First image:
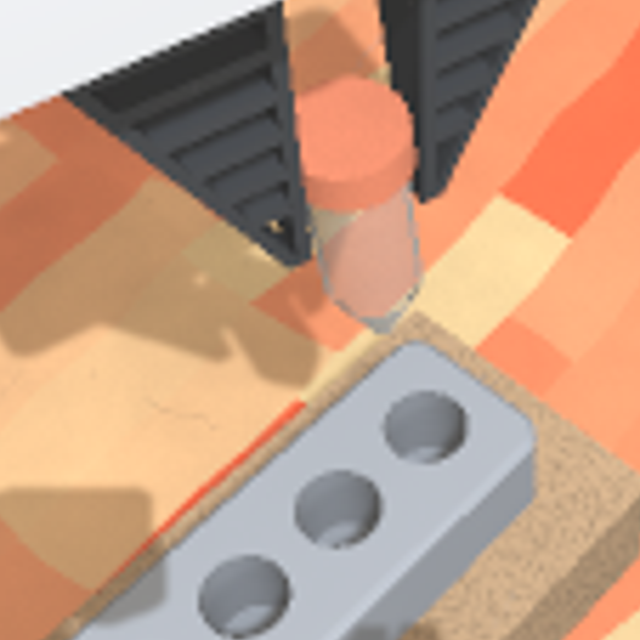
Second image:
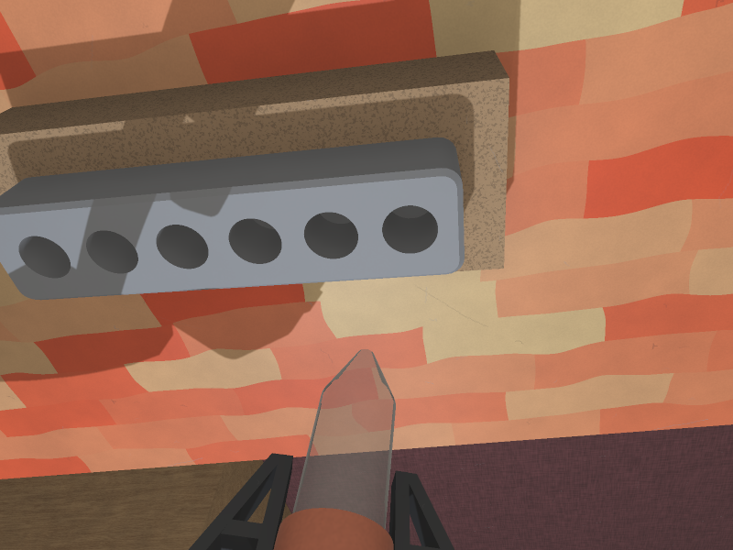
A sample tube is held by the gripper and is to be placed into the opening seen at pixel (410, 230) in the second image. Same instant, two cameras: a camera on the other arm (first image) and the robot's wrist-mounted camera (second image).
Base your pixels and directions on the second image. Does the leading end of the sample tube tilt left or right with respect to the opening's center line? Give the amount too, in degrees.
Right, 2.4 degrees

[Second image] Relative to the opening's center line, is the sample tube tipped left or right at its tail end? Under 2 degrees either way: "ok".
Left

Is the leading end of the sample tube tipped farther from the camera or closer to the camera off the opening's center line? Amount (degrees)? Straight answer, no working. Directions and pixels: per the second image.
Farther, 0.4 degrees

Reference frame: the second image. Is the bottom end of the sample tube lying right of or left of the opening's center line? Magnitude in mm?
Left, 11 mm

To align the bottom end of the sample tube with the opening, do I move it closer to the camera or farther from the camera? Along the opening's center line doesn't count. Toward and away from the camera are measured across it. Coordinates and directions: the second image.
Closer

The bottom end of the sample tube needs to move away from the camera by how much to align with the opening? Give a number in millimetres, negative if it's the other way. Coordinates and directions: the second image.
-5

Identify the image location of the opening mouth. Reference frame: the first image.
(425, 426)

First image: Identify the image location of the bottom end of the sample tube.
(383, 325)

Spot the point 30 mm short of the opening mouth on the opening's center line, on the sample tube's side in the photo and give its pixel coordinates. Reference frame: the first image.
(418, 350)

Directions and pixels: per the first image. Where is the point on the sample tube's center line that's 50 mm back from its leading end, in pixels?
(348, 151)

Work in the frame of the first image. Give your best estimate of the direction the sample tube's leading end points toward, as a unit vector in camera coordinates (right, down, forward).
[-0.01, 0.53, 0.85]

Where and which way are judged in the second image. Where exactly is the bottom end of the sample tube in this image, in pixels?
(365, 355)

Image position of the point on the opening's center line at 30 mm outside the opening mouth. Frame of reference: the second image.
(409, 283)

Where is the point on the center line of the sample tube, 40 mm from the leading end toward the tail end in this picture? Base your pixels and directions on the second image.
(342, 500)

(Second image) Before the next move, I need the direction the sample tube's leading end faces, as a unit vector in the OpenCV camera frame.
[0.11, -0.58, 0.81]

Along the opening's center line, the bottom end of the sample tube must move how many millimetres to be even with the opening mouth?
55 mm

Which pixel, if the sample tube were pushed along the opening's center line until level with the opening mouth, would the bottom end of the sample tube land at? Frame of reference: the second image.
(377, 241)

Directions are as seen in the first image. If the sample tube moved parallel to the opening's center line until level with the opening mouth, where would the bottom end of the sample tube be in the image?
(401, 470)

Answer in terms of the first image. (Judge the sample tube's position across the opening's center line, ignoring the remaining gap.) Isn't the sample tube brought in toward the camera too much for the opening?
Yes

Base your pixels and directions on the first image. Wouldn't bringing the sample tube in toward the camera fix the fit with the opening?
No
